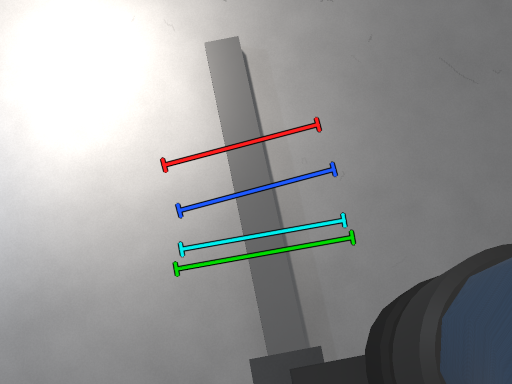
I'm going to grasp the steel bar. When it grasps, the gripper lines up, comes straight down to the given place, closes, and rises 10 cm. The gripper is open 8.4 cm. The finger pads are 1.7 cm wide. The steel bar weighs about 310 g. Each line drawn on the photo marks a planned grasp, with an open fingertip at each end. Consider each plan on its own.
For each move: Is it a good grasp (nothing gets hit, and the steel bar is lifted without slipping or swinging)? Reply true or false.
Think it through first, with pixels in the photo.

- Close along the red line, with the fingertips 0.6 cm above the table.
Open fingertips: (164, 165) and (317, 124)
Way in: clear.
The fingers overlap it by 0.6 cm from their tips.
Width at the pads: 1.9 cm
Once gripped, the pads press on it head-on.
Weight: about 310 g
Center of mass: (252, 190), 2.6 cm horizontally from the middle of where it's gripped
The pads can hold that.
Answer: true

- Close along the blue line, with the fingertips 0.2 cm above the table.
Open fingertips: (179, 210) and (333, 169)
Way in: clear.
The fingers overlap it by 1.1 cm from their tips.
Width at the pads: 1.9 cm
Once gripped, the pads press on it head-on.
Weight: about 310 g
Center of mass: (252, 190), 0.1 cm horizontally from the middle of where it's gripped
The pads can hold that.
Answer: true

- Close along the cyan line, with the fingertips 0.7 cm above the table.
Open fingertips: (181, 249) and (343, 220)
Way in: clear.
The fingers overlap it by 0.5 cm from their tips.
Width at the pads: 1.8 cm
Once gripped, the pads press on it head-on.
Weight: about 310 g
Center of mass: (252, 190), 2.4 cm horizontally from the middle of where it's gripped
The pads can hold that.
Answer: true
